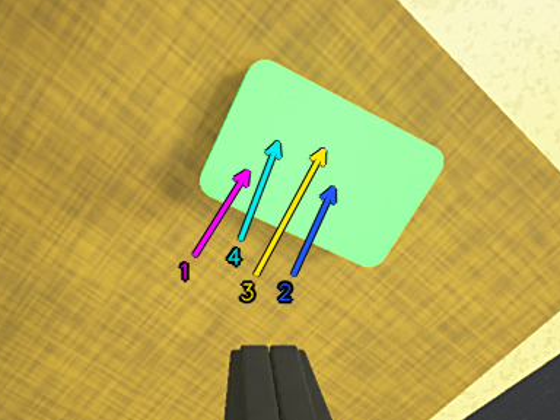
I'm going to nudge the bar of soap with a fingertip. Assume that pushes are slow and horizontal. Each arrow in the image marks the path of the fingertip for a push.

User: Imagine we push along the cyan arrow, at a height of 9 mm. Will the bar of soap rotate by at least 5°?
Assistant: Yes
